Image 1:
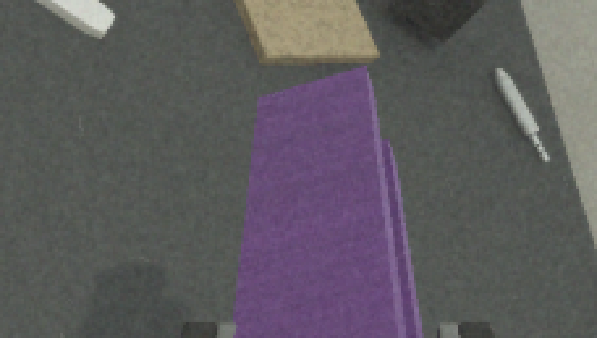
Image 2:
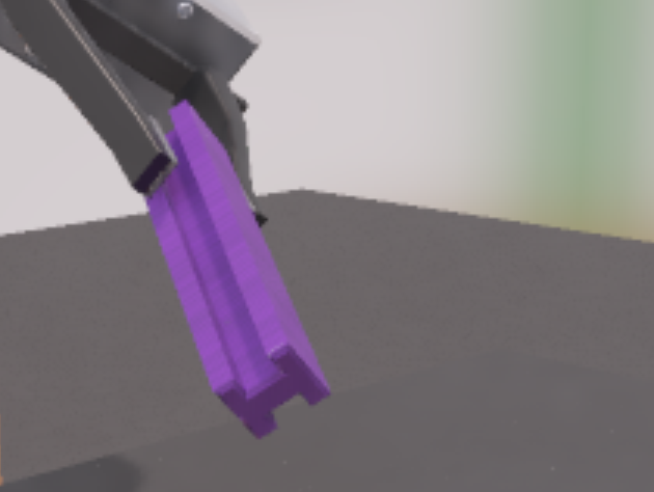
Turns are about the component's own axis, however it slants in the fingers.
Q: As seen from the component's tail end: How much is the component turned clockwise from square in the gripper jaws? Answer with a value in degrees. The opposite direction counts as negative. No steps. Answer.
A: -17

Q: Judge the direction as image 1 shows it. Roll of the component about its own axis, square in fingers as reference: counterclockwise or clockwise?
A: counterclockwise
